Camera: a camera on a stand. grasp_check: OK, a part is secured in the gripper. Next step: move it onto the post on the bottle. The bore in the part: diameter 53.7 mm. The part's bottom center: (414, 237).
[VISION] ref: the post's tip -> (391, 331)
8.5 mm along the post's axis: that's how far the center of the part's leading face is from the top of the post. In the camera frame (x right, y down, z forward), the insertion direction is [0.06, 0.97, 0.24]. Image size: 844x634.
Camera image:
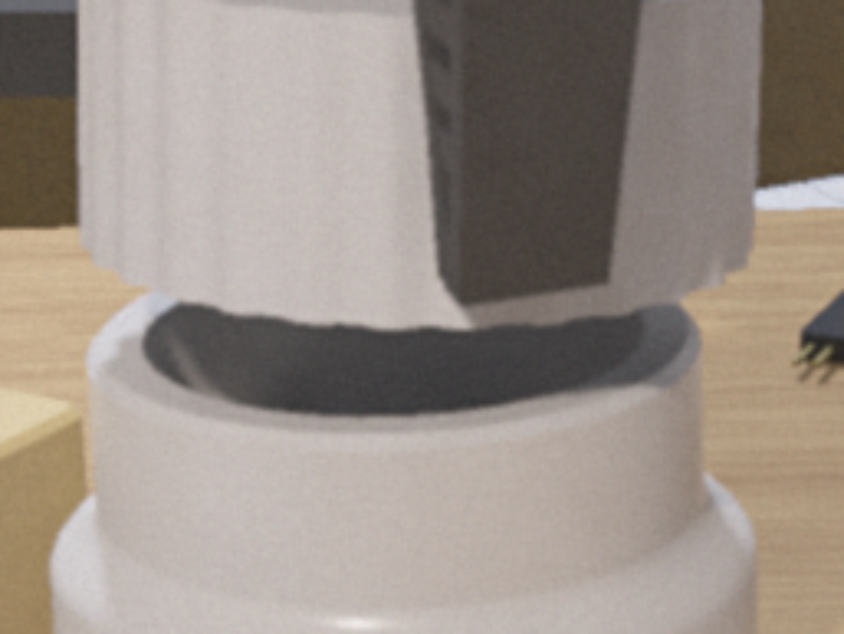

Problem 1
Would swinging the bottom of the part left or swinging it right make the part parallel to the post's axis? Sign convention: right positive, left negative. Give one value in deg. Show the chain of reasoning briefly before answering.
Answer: Bottom at (414, 237)
10 mm back along its center line: (415, 123)
If it were straight, that would be at (410, 125)
The difference has a component of 5.9 px right
At about 11.74 px/mm, that's 5.9 / 11.74 = 0.5 mm
Its tail end leans asin(0.5 / 10) = 3° that way, so its bottom points left
Final answer: 3

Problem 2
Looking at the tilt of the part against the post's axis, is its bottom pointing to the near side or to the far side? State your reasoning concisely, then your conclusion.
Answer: If it were straight, the part would be seen about 73° from end-on
It's seen about 76° from end-on
Its tail end leans 76 - 73 = 3° to the far side, so its bottom points to the near side
Final answer: Near side

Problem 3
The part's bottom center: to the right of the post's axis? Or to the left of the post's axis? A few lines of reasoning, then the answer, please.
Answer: Bottom at (414, 237), post at (391, 331)
Gap along the axis ≈ 8.5 mm
Pushed straight on, it lands at (418, 331)
Its miss has a component of 26.3 px right
Scale that way ≈ 11.57 px/mm
Offset = 26.3 / 11.57 = 2.3 mm
Final answer: Right

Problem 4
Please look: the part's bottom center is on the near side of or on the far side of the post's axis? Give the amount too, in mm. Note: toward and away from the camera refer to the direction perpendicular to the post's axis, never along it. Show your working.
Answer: Bottom at (414, 237), post at (391, 331)
Gap along the axis ≈ 8.5 mm
Pushed straight on, it lands at (418, 331)
Its miss has a component of 1.2 px to the near side
Scale that way ≈ 3.7 px/mm
Offset = 1.2 / 3.7 = 0.3 mm
Final answer: Near side, 0.3 mm

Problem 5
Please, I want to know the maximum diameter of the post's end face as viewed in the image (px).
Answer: 590 px

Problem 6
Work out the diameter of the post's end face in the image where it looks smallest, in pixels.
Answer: 189 px

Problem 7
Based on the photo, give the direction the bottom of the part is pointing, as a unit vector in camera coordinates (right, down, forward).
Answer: [0.00, 0.98, 0.20]

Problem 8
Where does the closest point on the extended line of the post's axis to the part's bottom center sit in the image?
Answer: (388, 237)
